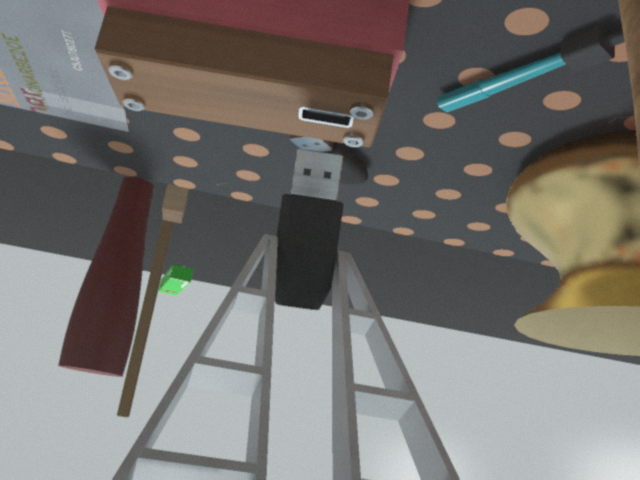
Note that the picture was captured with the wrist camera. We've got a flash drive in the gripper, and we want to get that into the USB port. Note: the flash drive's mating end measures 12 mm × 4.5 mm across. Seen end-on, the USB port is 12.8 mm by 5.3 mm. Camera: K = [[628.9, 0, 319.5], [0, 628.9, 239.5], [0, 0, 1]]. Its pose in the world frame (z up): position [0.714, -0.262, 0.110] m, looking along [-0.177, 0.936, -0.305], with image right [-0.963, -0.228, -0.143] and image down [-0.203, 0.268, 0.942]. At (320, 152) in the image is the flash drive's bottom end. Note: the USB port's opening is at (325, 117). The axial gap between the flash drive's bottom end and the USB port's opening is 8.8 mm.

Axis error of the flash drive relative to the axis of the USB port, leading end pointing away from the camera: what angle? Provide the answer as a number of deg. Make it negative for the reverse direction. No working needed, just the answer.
-21

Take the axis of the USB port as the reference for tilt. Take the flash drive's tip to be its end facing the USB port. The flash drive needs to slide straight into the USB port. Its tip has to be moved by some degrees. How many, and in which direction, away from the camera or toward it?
21 degrees, away from the camera.

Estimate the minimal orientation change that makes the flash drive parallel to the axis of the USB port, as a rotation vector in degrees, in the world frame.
[20, 4, 0]

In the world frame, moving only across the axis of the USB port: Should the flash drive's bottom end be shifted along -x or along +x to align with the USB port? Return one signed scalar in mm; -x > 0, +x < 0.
-0.3

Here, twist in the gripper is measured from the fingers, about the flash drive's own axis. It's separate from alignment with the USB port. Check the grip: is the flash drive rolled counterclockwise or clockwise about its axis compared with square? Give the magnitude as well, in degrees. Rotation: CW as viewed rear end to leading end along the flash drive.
counterclockwise, 9°

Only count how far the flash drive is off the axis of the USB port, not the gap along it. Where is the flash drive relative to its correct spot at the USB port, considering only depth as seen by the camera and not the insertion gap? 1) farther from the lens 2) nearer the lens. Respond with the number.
1

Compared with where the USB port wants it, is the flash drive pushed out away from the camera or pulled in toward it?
Pushed out

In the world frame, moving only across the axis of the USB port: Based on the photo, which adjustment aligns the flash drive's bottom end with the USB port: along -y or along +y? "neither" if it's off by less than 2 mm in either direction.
-y

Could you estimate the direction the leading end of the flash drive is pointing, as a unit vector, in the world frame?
[0.07, -0.35, -0.94]

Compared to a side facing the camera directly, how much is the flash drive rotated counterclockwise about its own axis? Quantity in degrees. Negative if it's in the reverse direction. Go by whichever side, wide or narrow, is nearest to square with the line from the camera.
-3

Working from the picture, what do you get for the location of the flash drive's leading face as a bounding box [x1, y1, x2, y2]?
[297, 148, 343, 156]

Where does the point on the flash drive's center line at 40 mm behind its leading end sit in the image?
(298, 303)

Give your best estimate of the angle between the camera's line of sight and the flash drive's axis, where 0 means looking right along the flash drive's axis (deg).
85°

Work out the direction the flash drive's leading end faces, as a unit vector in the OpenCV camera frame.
[0.14, -0.99, -0.05]

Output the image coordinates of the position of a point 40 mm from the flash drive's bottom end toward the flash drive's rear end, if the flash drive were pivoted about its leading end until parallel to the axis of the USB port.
(296, 301)

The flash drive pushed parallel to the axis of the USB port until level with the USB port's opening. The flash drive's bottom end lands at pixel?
(324, 122)
